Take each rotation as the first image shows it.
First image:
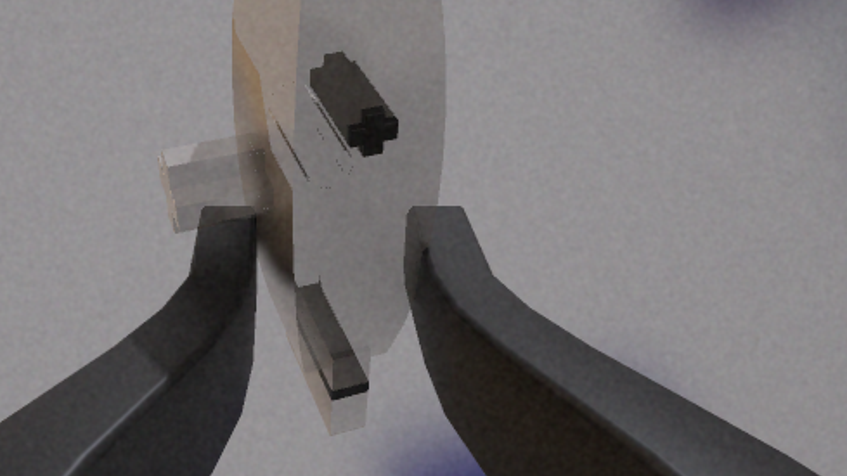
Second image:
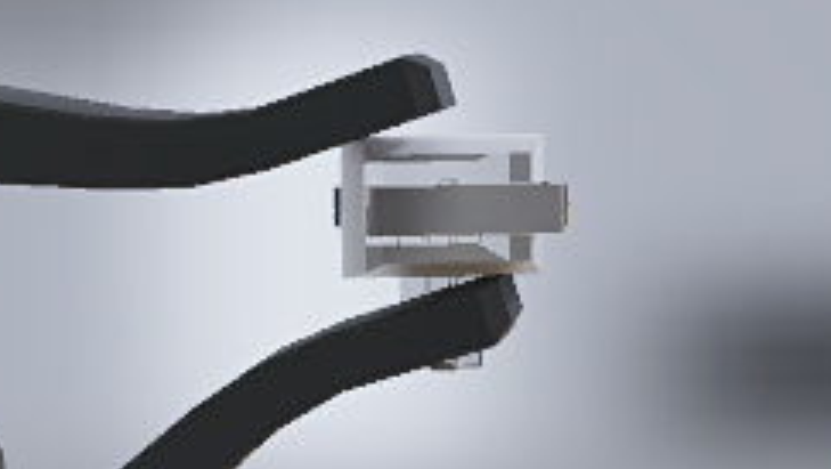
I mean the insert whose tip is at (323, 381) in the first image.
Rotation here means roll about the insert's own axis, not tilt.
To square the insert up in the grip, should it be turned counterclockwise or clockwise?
Clockwise

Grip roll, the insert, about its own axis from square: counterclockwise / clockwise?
Counterclockwise
